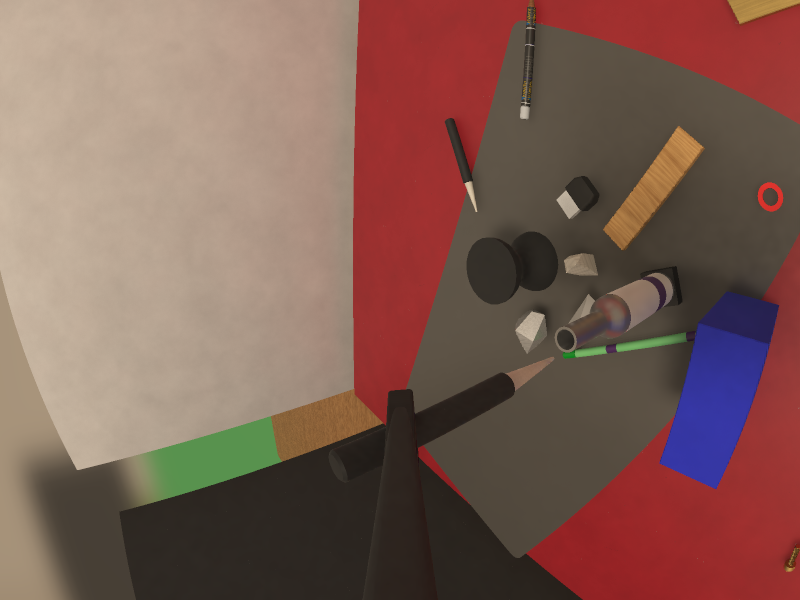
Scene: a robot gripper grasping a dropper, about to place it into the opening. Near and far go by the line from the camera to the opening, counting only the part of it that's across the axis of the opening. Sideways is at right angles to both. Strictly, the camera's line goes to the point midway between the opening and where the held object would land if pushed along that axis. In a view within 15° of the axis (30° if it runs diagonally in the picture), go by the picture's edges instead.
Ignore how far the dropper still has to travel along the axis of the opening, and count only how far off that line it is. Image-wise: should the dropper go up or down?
Up
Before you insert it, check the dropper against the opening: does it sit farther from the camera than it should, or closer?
Closer
